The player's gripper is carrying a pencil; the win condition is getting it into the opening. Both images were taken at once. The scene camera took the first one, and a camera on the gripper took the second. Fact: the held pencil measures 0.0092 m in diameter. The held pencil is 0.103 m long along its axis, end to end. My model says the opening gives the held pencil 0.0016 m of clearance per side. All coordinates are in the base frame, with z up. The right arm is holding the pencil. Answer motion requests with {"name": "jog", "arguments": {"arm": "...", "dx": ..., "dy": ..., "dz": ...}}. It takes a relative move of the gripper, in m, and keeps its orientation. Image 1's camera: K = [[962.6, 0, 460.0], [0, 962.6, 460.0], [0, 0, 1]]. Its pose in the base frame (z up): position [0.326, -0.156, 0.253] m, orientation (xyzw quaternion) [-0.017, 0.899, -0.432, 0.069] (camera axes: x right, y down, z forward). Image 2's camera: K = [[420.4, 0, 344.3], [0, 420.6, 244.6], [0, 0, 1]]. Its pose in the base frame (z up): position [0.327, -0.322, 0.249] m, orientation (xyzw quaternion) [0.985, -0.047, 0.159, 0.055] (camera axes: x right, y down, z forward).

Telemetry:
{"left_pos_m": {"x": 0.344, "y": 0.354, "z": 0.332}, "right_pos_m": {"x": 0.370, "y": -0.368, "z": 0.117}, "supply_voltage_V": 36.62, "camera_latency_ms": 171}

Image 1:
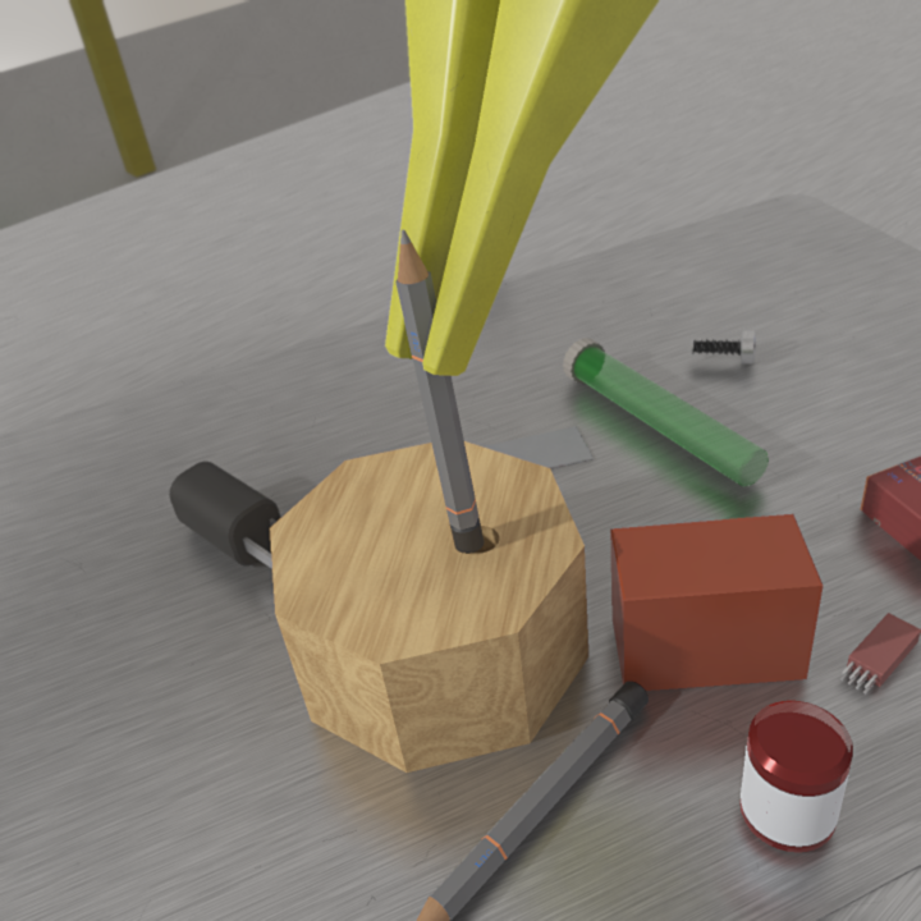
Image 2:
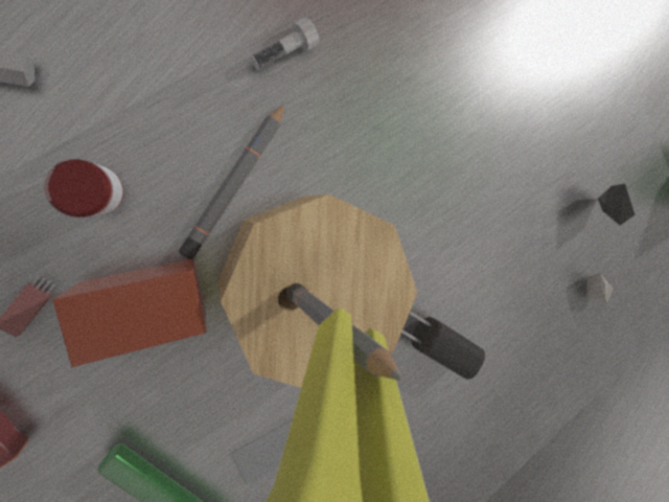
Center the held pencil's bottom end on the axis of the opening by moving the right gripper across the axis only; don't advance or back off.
{"name": "jog", "arguments": {"arm": "right", "dx": -0.003, "dy": -0.003, "dz": 0.000}}
